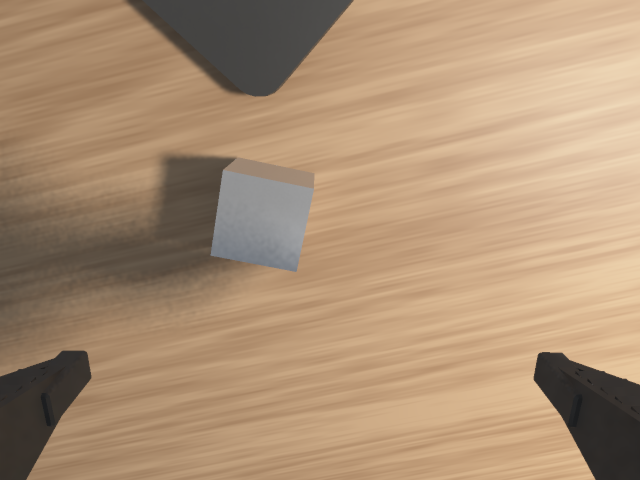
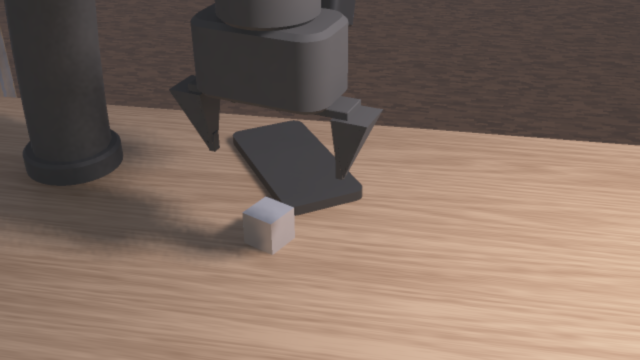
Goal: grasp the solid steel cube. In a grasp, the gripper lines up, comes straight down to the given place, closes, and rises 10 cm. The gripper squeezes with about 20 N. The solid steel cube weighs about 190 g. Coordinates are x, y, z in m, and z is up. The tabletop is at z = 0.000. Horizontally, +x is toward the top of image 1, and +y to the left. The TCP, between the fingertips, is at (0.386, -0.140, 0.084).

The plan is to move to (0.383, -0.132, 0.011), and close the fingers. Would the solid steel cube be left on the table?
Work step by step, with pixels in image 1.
Open fingertips: (161, 258) and (420, 259)
Their height above the table: 0.011 m
Way in: clear.
The fingers overlap it by 0.018 m from their tips.
They meet a corner or a slope.
That's too steep for friction to hold.
Answer: Yes
